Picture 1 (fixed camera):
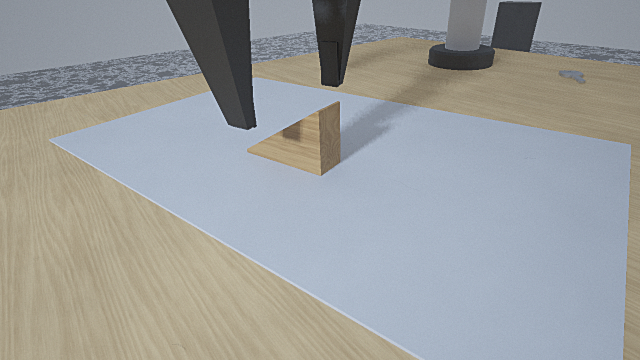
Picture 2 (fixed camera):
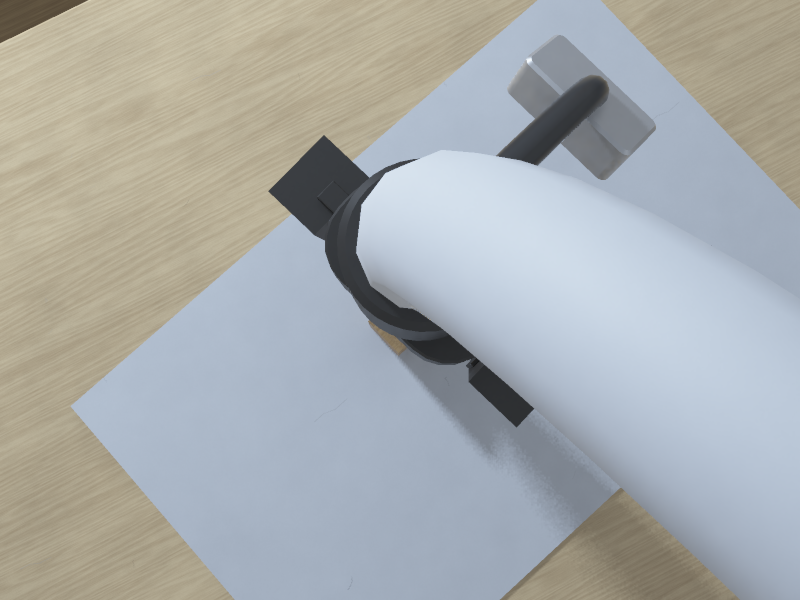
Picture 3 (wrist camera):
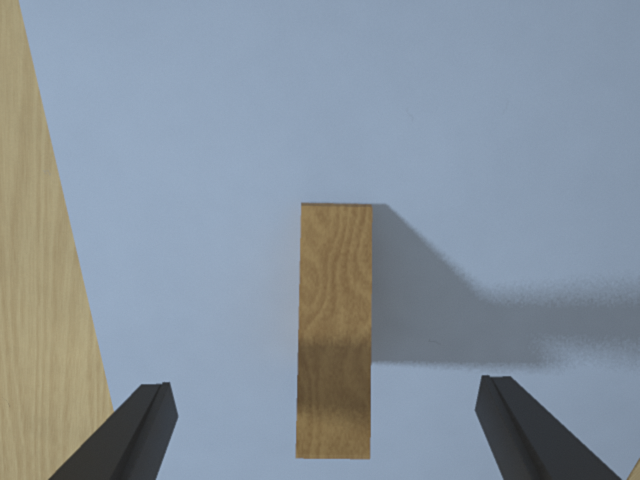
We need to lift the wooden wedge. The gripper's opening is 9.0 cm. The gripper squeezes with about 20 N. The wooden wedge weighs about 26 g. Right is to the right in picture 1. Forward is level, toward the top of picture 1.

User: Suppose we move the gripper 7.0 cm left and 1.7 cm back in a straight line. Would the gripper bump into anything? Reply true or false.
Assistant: false
